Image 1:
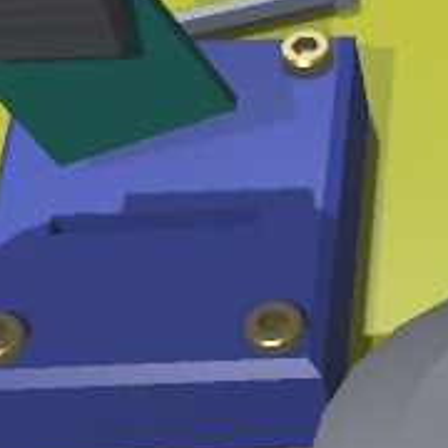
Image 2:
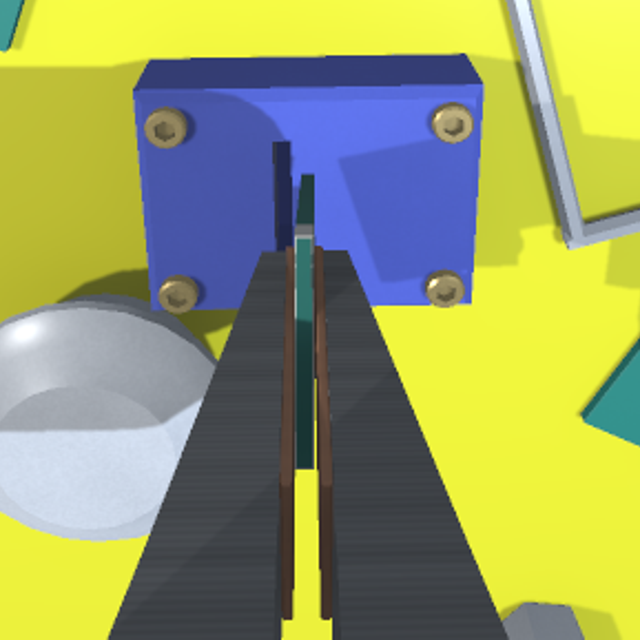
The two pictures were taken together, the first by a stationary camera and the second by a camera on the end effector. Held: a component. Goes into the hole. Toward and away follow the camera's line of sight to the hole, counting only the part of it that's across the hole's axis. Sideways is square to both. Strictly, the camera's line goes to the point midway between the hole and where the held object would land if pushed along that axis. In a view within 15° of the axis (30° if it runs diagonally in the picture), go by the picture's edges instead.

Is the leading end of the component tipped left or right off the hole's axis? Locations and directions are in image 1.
right
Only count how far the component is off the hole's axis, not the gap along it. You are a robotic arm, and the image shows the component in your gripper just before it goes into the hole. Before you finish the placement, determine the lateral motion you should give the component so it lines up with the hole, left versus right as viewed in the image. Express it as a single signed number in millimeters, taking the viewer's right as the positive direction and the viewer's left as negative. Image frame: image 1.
-2 mm
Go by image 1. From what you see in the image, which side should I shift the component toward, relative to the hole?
The left
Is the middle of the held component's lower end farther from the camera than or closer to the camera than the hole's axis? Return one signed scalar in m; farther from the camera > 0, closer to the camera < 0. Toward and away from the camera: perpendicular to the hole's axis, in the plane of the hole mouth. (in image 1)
0.004
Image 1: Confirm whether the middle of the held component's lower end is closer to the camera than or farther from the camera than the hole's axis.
farther
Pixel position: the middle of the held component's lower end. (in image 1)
x=148, y=133
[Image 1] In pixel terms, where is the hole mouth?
x=154, y=220
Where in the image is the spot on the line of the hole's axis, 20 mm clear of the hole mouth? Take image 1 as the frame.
x=115, y=96
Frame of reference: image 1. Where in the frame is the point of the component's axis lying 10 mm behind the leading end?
x=99, y=75
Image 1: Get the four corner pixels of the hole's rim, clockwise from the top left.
x=52, y=215, x=259, y=207, x=257, y=226, x=48, y=234
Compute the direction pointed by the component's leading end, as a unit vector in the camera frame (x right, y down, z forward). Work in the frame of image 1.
[0.38, 0.54, 0.75]
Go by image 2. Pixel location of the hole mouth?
x=283, y=207
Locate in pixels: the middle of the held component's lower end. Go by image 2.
x=308, y=253
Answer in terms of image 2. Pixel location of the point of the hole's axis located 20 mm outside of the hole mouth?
x=279, y=293
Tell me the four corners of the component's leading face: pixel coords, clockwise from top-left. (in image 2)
x=301, y=174, x=314, y=174, x=315, y=335, x=301, y=335
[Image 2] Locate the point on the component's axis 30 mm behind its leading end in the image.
x=304, y=343
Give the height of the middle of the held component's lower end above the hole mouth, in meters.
0.010 m
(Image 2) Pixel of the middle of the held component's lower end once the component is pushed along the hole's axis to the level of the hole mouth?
x=307, y=212
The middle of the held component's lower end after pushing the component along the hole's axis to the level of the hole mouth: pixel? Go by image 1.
x=167, y=195
